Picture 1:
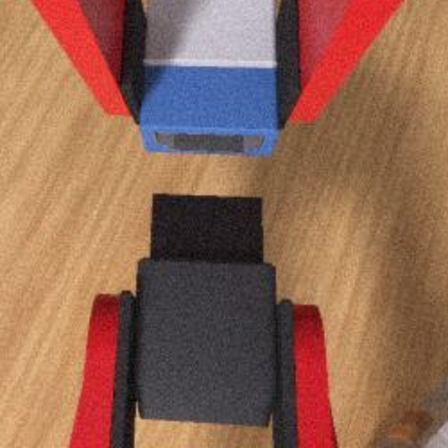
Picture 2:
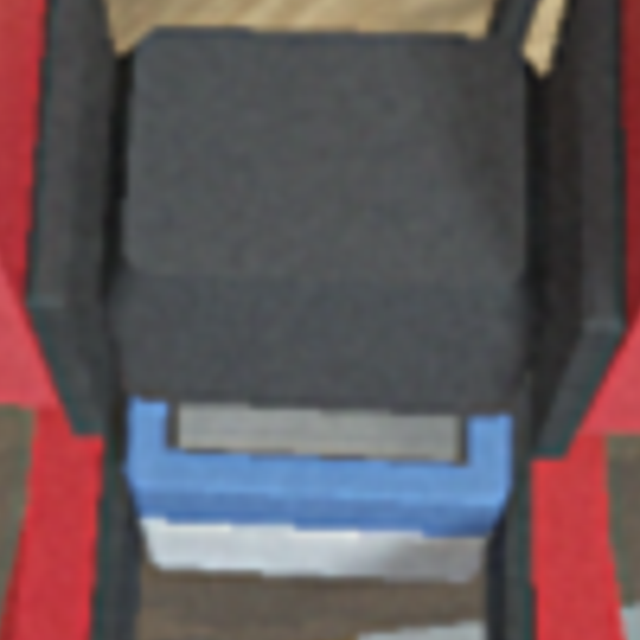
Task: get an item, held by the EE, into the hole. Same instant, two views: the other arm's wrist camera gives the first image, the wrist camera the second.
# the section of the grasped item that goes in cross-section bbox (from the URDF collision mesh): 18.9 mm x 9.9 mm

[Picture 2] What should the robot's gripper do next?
It's lined up and straight, so push it straight in.

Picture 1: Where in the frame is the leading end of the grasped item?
[206, 201]

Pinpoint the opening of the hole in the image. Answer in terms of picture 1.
[208, 142]

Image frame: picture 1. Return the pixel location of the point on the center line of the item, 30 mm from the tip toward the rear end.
[204, 389]

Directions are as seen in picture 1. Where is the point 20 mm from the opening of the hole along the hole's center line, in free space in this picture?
[206, 254]

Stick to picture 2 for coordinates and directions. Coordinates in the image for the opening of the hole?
[318, 377]

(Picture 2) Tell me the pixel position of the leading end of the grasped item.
[321, 333]

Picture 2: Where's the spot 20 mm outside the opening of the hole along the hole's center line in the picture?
[321, 293]

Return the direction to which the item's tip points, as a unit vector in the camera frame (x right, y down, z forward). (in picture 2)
[0.09, 0.36, 0.93]

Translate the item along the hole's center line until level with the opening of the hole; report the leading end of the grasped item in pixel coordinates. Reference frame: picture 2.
[319, 375]

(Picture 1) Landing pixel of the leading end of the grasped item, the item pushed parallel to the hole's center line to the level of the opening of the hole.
[207, 142]
